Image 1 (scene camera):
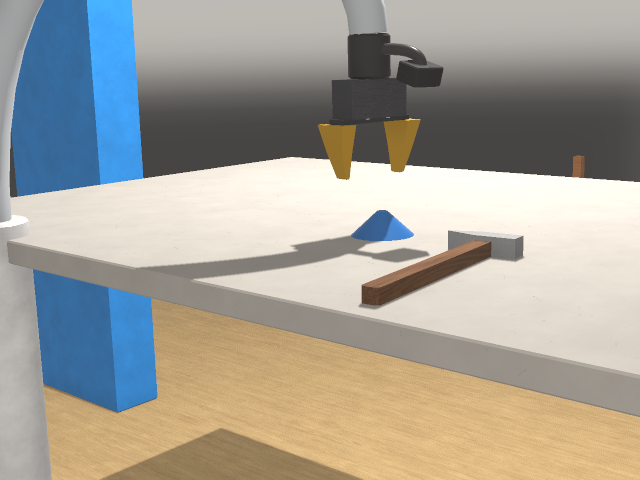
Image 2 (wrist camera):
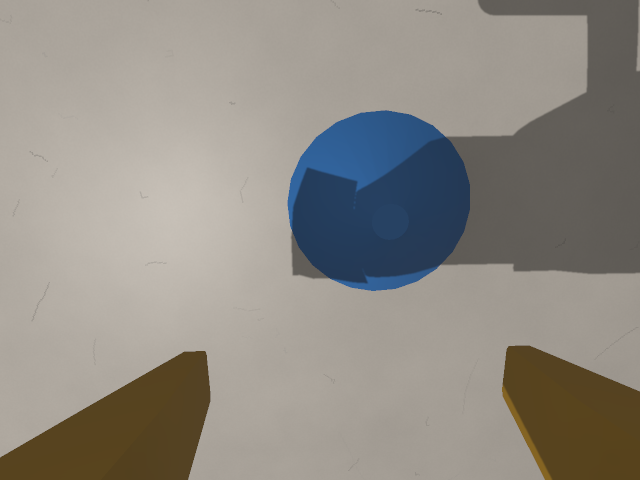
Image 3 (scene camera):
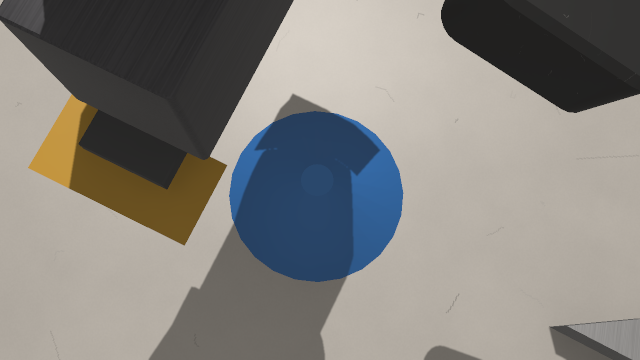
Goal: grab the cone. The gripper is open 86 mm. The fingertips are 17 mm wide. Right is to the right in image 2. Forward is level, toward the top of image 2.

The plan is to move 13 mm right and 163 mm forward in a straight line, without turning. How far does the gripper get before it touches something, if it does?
All the way
